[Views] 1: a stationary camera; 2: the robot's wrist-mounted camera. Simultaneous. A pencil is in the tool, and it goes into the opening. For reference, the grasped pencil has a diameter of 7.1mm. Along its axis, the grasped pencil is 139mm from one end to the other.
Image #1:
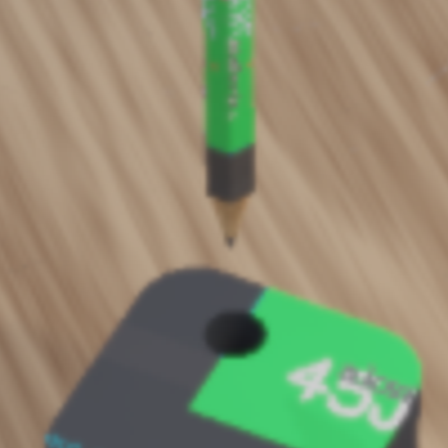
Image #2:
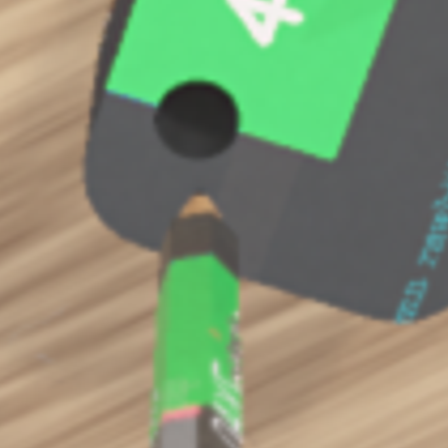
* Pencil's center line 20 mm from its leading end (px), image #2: (198, 282)
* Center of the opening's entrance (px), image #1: (236, 334)
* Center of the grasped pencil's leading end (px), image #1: (230, 246)

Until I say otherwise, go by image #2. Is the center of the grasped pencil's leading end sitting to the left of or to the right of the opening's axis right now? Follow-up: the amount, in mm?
0.3 mm right

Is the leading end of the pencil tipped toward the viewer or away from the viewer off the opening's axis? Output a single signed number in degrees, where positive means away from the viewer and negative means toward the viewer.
0
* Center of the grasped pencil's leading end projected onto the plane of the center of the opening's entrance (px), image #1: (231, 335)
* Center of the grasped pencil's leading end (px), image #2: (199, 193)
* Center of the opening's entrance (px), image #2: (197, 119)
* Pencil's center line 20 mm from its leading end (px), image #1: (229, 142)
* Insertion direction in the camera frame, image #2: [0.01, -0.35, 0.94]
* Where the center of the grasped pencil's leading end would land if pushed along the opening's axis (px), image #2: (200, 124)
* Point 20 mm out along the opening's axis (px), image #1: (234, 234)

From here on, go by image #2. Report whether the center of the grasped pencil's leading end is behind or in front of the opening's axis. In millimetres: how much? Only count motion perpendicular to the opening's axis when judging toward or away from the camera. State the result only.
0.6 mm behind
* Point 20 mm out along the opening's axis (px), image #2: (196, 196)
